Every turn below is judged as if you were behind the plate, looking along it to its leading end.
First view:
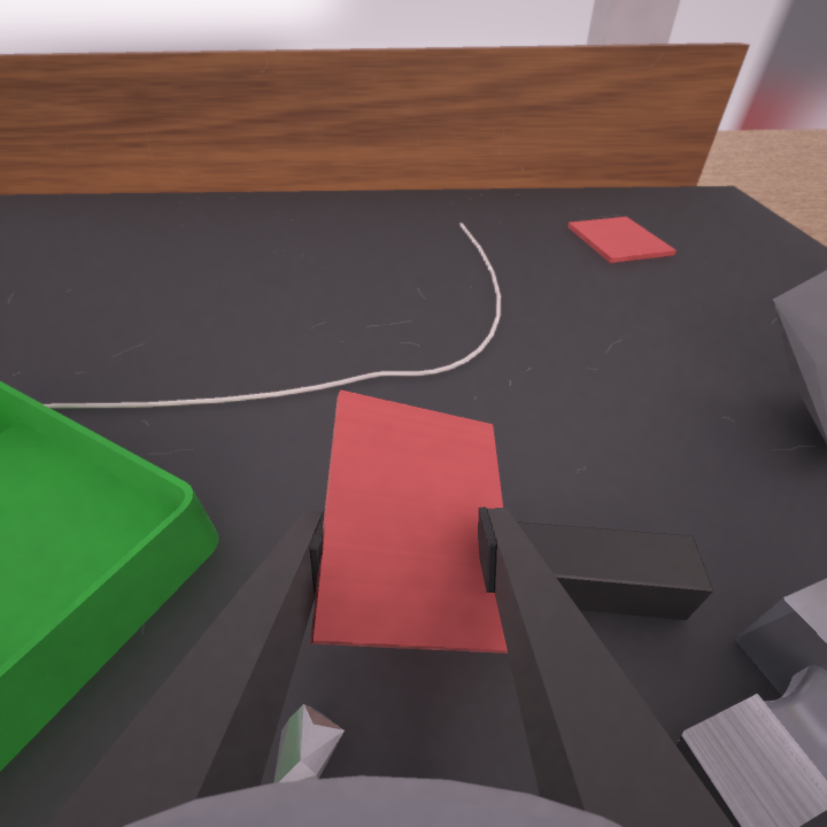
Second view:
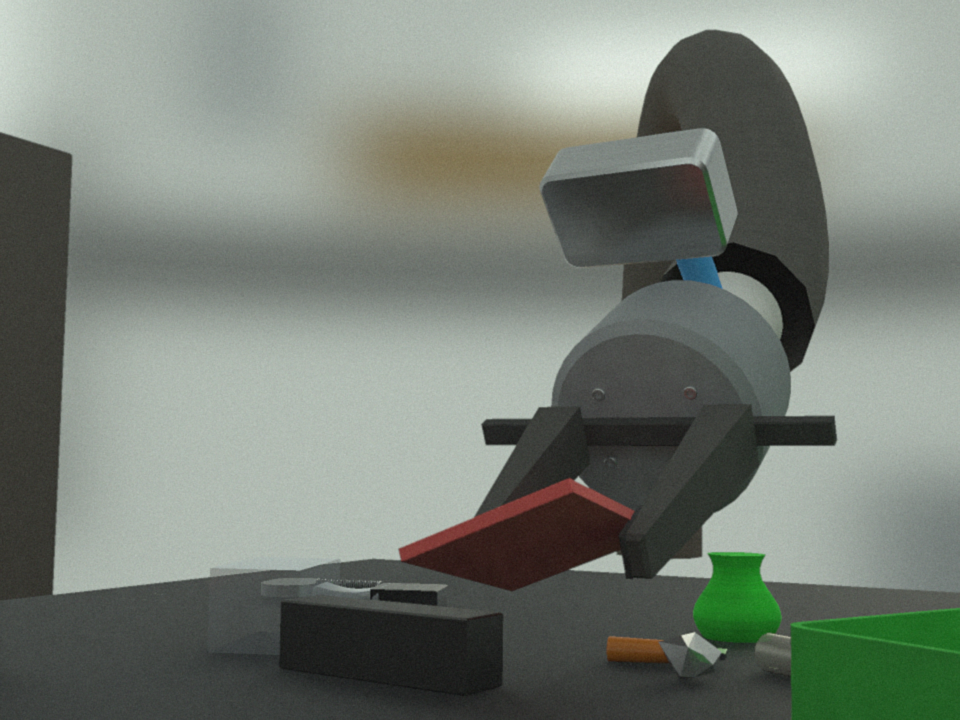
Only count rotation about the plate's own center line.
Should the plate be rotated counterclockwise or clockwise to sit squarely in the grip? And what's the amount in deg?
22° counterclockwise

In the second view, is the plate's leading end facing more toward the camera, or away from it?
toward

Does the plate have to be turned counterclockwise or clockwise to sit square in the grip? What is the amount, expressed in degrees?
22° counterclockwise
